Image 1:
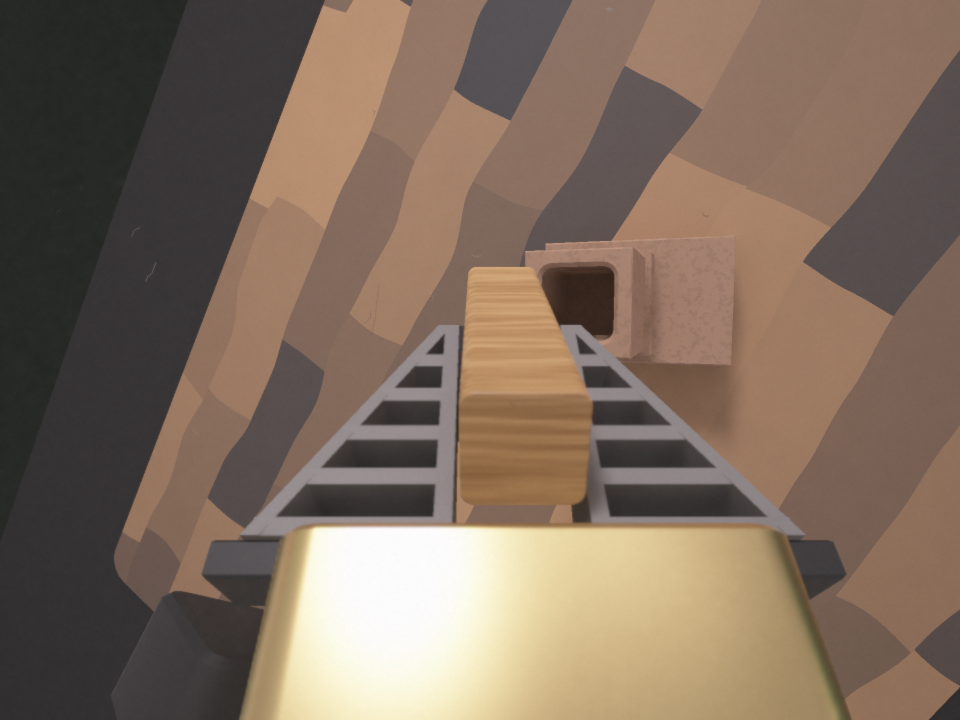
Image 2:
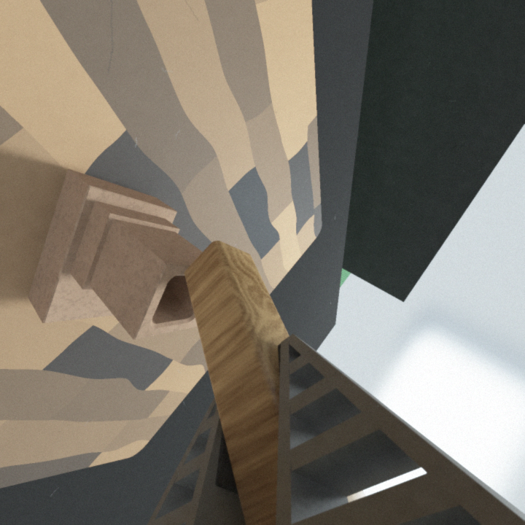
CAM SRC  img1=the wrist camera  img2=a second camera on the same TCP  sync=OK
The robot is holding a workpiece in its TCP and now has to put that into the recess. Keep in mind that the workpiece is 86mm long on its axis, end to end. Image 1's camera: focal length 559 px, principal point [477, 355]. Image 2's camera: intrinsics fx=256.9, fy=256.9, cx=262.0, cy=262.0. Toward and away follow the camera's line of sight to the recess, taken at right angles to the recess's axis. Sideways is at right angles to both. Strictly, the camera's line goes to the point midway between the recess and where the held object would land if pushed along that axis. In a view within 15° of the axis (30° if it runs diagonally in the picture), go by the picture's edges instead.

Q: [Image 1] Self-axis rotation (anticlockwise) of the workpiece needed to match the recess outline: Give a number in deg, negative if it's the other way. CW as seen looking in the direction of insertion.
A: 3
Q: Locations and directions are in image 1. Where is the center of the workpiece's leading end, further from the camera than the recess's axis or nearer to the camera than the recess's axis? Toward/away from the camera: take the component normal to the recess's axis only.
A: Further
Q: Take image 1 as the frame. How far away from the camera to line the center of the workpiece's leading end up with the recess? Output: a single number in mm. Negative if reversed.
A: -20.6
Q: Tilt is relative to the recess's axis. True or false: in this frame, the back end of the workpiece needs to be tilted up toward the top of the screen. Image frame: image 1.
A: True
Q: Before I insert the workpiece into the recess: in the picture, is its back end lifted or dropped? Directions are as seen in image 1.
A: Dropped
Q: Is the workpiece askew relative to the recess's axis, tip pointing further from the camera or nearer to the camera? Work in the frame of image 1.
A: Further
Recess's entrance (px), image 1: [576, 303]
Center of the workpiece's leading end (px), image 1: [501, 299]
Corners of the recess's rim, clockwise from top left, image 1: [540, 267], [614, 265], [612, 341], [540, 339]
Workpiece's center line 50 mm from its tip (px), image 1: [511, 362]
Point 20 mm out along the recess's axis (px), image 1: [560, 302]
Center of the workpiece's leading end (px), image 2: [218, 264]
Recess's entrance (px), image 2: [184, 300]
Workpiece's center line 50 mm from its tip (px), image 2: [268, 403]
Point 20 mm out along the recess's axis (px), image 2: [217, 330]
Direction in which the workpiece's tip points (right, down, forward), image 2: [-0.36, -0.72, 0.59]
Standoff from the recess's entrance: 7.1 mm
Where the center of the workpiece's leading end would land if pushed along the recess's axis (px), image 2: [206, 255]
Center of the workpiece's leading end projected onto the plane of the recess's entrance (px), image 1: [509, 300]
